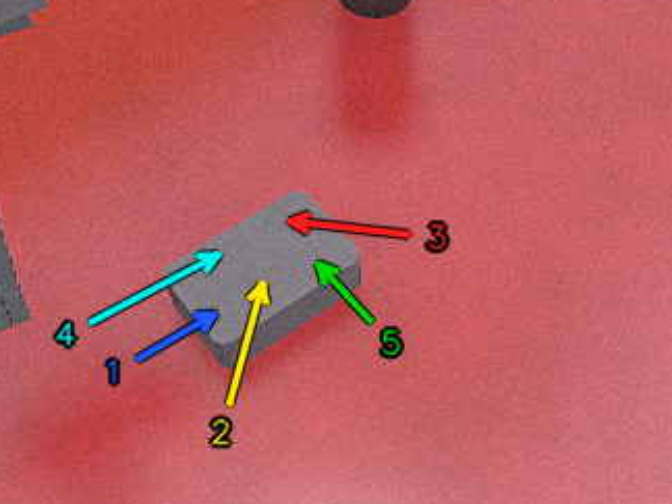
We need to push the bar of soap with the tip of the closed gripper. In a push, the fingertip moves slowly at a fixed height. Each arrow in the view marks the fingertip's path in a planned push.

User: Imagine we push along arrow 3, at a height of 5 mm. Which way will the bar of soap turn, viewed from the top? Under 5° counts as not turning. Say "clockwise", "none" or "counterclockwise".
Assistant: counterclockwise
